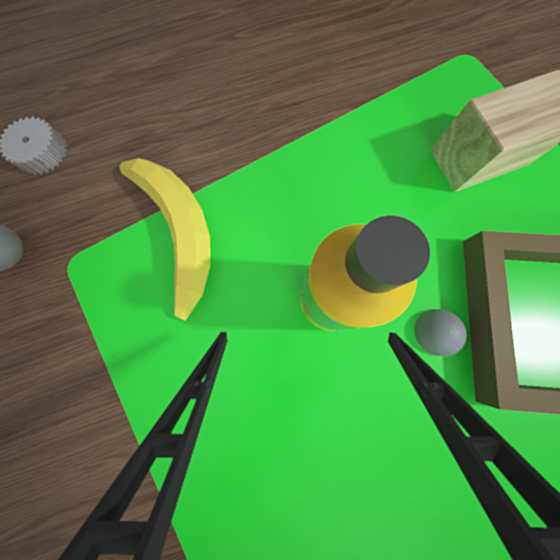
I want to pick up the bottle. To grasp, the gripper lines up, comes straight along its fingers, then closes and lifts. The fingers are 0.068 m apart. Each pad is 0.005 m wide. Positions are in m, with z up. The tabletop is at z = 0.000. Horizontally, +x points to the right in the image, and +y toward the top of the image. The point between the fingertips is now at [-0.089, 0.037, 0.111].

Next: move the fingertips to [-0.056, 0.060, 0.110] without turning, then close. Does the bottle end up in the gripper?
No.

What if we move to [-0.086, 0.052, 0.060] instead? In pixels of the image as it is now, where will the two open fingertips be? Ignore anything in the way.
[249, 311] and [358, 311]

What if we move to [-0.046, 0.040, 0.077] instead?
[317, 329] and [441, 330]

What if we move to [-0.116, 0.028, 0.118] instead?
[154, 358] and [327, 359]

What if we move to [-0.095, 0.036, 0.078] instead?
[228, 338] and [353, 338]
